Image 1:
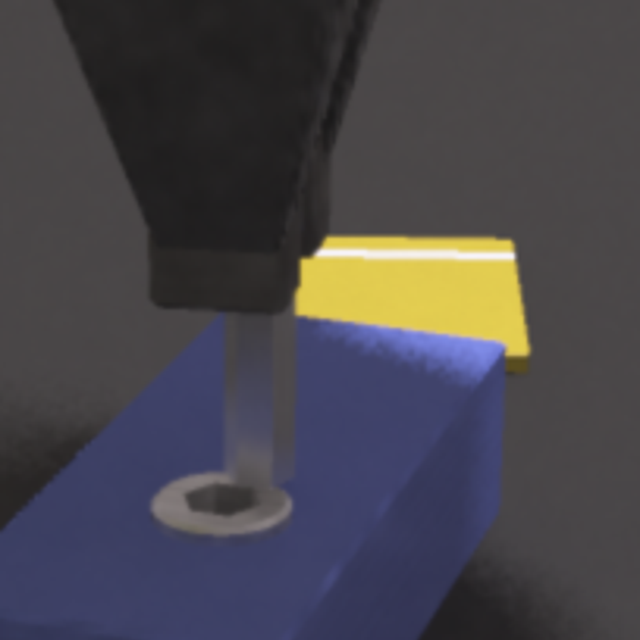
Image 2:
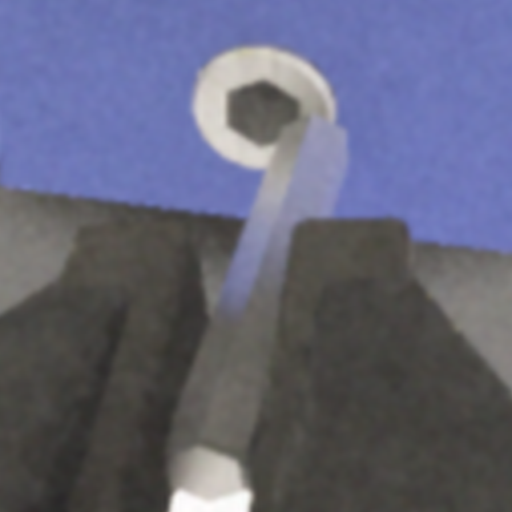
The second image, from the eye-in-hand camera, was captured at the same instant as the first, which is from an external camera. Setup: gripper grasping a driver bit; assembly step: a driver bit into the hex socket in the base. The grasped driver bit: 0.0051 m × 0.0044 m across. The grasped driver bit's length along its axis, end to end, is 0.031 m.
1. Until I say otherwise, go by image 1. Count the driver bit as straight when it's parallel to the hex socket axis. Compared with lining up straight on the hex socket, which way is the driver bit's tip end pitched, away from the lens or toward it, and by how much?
Away from the lens, 3°
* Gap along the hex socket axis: 0.3 mm
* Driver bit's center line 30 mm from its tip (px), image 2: [209, 459]
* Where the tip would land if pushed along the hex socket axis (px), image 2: [317, 139]
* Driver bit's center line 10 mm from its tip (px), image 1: [260, 352]
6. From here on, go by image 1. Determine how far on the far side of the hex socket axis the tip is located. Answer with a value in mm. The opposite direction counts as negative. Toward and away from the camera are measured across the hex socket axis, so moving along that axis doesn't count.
3.2
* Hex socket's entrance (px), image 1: [221, 499]
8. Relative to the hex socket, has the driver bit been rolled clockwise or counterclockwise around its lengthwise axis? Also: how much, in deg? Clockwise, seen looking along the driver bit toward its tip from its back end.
Counterclockwise, 9°
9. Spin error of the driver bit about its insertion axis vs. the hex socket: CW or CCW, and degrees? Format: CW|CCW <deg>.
CCW 9
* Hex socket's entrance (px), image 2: [262, 113]
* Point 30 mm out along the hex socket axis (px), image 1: [219, 92]
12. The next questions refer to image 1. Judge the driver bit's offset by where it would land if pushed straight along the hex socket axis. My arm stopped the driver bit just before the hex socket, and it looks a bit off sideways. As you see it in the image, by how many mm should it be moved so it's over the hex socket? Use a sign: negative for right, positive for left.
+2.7 mm
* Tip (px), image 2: [316, 141]
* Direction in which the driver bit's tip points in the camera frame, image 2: [0.04, -0.56, 0.83]
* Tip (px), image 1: [259, 477]
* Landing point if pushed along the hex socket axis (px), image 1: [259, 480]
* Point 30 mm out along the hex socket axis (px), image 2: [169, 421]
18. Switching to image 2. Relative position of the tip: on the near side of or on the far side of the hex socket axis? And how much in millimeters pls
Far side, 0.9 mm
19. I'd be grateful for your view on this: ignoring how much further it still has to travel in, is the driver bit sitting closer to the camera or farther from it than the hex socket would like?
farther
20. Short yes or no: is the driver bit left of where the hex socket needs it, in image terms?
No
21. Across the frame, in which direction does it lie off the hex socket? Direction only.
right
